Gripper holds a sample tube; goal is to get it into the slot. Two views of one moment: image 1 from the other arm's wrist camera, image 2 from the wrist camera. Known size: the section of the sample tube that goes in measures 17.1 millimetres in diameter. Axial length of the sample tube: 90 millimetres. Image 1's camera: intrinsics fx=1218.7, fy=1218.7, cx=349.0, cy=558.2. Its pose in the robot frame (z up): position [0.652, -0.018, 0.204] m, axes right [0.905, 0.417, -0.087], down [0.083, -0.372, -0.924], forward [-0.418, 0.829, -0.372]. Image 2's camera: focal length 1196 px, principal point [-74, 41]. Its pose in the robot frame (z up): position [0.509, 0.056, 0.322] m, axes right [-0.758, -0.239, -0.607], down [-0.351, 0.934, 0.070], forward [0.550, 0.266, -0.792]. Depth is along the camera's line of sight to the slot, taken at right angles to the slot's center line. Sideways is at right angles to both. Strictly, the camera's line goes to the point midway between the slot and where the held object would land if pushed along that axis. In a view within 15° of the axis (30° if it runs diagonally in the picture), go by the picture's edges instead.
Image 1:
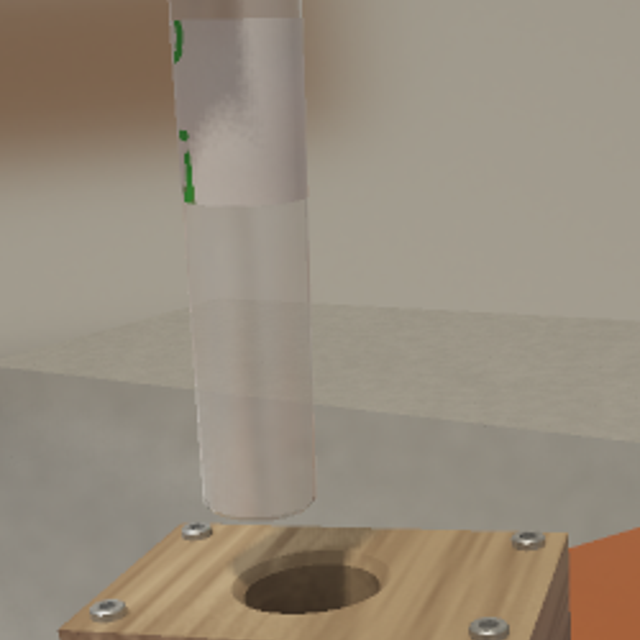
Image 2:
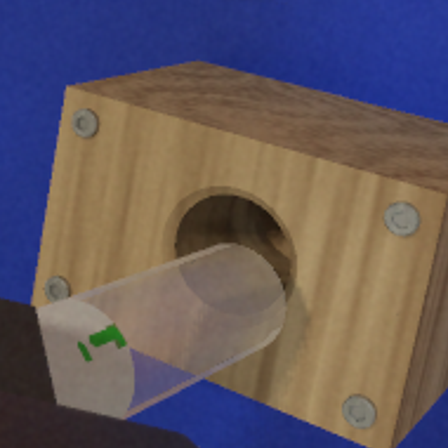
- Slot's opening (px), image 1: [311, 580]
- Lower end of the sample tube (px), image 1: [260, 502]
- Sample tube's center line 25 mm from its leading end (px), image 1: [252, 339]
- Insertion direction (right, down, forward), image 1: [0.09, 0.92, 0.37]
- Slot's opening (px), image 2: [227, 257]
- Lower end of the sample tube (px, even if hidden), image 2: [237, 296]
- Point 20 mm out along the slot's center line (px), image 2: [175, 284]
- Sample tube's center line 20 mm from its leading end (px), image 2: [173, 324]
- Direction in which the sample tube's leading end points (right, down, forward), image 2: [0.66, -0.04, 0.75]
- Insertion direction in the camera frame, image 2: [0.61, -0.07, 0.79]
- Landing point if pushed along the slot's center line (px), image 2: [266, 279]
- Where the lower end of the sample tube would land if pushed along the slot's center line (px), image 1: [269, 575]

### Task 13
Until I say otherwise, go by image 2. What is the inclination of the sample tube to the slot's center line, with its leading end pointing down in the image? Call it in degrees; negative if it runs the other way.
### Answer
4

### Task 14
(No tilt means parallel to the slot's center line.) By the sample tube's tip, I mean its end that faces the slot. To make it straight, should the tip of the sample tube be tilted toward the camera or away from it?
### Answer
The tip should be tilted 3° away from the camera.

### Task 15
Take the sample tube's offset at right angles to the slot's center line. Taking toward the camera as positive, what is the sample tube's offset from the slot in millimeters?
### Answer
4.2 mm
